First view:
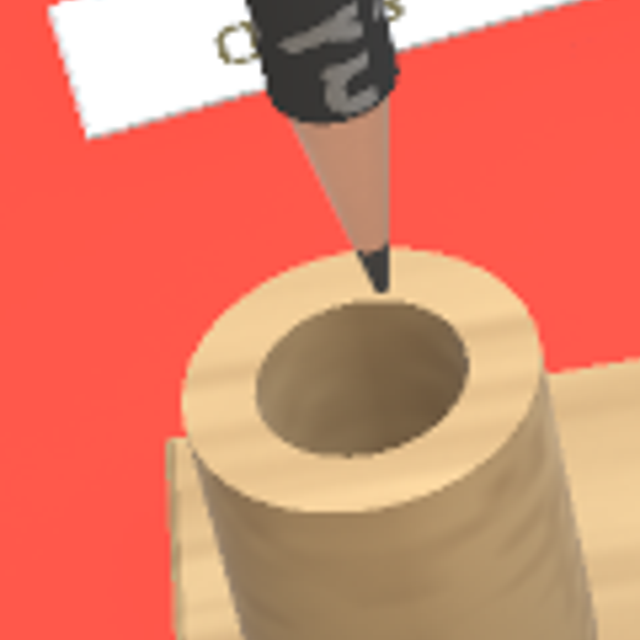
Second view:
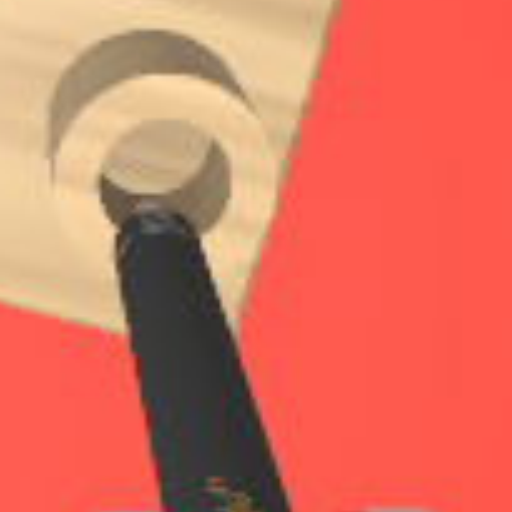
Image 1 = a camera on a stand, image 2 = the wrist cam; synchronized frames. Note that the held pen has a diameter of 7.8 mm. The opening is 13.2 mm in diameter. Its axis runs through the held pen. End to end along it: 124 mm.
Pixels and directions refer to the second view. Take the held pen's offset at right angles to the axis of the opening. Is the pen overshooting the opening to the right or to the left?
left
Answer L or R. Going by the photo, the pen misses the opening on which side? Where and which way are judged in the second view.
L
